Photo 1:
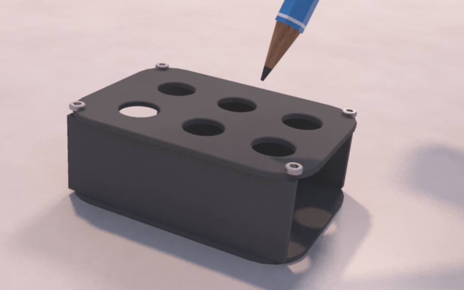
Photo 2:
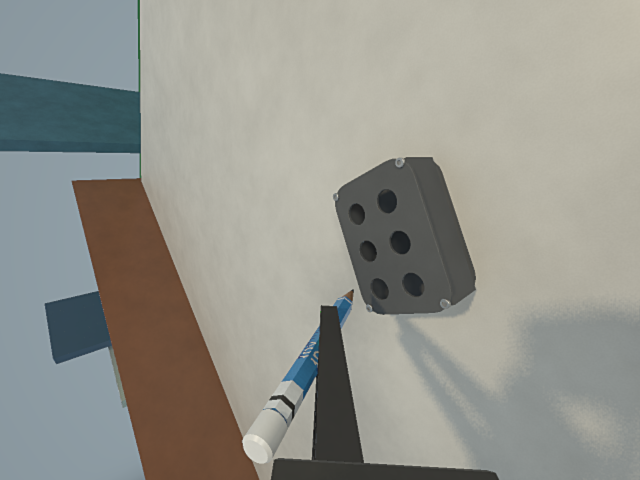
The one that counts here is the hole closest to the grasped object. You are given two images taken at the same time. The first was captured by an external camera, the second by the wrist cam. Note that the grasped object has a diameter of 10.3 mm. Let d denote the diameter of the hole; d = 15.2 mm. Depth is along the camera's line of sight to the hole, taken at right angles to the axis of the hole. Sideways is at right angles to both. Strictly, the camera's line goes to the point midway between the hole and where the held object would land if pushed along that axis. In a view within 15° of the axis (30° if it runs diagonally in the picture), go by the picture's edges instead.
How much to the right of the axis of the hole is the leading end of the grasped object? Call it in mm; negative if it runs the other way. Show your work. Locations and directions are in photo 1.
Leading end at (261, 80), hole at (273, 146)
Gap along the axis ≈ 22.3 mm
Pushed straight in, it lands at (255, 142)
Its miss has a component of 19.0 px left
Scale that way ≈ 2.95 px/mm
Offset = 19.0 / 2.95 = 6.4 mm
=> -6.4

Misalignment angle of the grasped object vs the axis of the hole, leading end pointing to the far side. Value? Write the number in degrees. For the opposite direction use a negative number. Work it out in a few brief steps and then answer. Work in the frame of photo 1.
If it were straight, the grasped object would be seen about 71° from end-on
It's seen about 90° from end-on
Its rear end leans 90 - 71 = 19° to the far side, so its leading end points to the near side
=> -19

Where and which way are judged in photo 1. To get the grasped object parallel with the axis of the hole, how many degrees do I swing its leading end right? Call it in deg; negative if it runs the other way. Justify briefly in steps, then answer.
Leading end at (261, 80)
20 mm back along its center line: (289, 25)
If it were straight, that would be at (268, 20)
The difference has a component of 21.7 px right
At about 3.14 px/mm, that's 21.7 / 3.14 = 6.9 mm
Its rear end leans asin(6.9 / 20) = 20° that way, so its leading end points left
=> +20
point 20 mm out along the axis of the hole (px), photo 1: (280, 90)
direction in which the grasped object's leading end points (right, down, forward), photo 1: [-0.44, 0.89, 0.11]
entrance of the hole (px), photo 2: (379, 289)
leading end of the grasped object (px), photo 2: (353, 289)
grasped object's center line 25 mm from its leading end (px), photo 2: (341, 308)
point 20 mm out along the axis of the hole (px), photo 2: (359, 298)
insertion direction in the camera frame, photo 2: [0.75, -0.18, 0.64]
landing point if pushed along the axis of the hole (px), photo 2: (375, 280)

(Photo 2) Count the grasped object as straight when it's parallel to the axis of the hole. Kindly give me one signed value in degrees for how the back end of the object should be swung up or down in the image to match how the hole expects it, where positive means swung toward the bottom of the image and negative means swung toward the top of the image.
-17°
